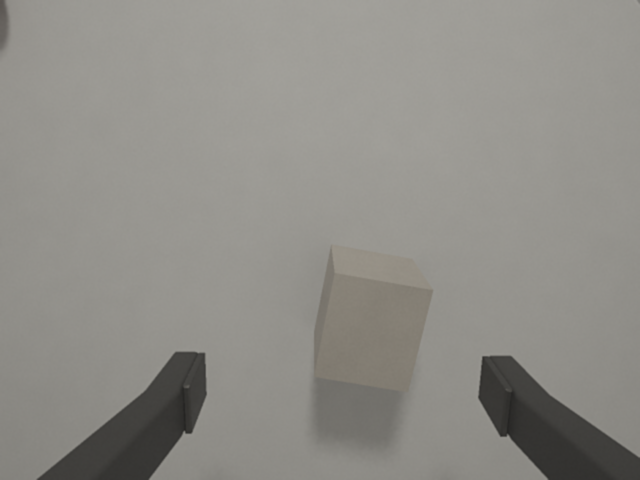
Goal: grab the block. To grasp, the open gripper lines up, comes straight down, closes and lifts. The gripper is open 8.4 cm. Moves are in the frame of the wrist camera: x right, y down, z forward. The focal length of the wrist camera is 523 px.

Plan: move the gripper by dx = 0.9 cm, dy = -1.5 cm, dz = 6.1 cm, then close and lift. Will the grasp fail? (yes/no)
no

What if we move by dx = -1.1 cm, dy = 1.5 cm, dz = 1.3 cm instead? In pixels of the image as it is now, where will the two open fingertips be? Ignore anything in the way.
(181, 408) and (433, 411)

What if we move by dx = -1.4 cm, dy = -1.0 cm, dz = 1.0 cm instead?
(170, 334) and (427, 337)

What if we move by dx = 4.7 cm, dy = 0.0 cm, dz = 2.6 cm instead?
(355, 354) and (589, 357)

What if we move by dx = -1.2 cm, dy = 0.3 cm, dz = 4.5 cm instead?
(200, 352) and (414, 355)
